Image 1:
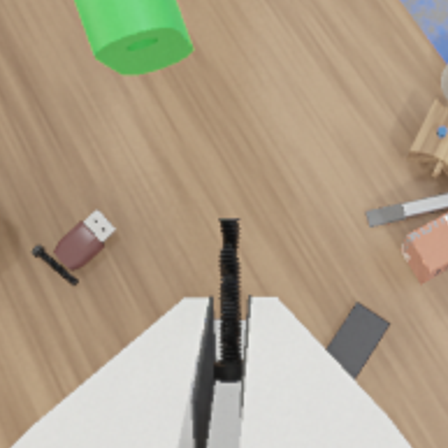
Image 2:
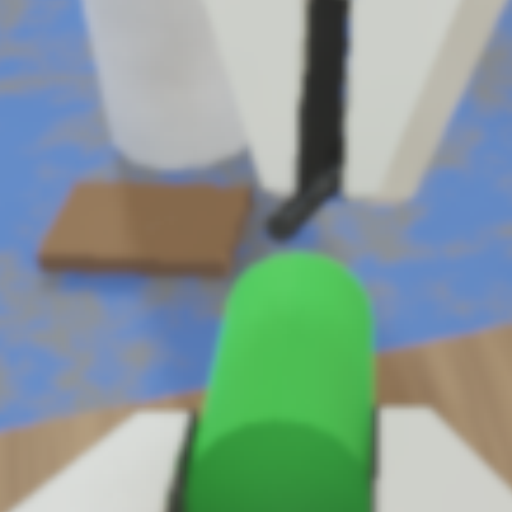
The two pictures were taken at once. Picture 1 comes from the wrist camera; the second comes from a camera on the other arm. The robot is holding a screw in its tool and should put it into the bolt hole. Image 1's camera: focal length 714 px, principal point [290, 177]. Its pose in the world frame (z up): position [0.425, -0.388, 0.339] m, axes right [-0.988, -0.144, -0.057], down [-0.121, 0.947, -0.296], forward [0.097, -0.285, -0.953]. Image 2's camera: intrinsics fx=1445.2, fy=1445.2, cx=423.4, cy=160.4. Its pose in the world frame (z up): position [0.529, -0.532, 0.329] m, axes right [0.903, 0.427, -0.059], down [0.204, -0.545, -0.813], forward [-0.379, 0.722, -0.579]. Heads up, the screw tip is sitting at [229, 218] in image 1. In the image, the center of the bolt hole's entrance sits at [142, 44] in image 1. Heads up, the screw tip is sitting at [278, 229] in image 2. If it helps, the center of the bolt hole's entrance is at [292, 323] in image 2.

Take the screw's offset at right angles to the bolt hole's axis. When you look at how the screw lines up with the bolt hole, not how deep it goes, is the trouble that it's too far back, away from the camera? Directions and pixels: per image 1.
Yes
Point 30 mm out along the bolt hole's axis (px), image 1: [201, 210]
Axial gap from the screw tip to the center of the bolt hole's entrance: 32.8 mm
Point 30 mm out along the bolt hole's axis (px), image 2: [306, 215]
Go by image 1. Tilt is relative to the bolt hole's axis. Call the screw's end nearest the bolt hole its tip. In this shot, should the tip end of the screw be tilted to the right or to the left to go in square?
It should be tilted to the left.
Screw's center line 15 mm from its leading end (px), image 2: [322, 187]
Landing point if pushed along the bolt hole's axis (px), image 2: [257, 350]
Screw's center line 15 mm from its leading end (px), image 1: [230, 305]
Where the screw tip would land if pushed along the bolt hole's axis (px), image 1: [165, 40]
